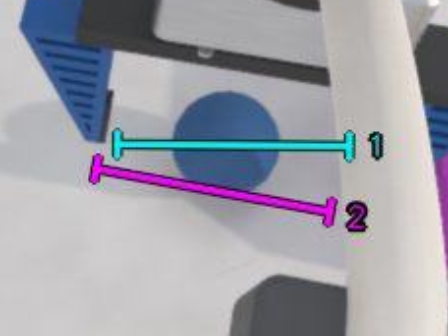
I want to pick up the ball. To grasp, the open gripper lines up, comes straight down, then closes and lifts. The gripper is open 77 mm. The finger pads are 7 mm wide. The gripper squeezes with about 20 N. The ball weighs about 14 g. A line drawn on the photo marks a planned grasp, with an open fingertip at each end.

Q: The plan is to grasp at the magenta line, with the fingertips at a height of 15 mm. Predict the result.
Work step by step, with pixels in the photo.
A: Open fingertips: [96, 168] and [329, 211]
Way in: clear.
The fingers overlap it by 14 mm from their tips.
They meet a corner or a slope.
That's too steep for friction to hold.
Answer: It slips out as the fingers close.
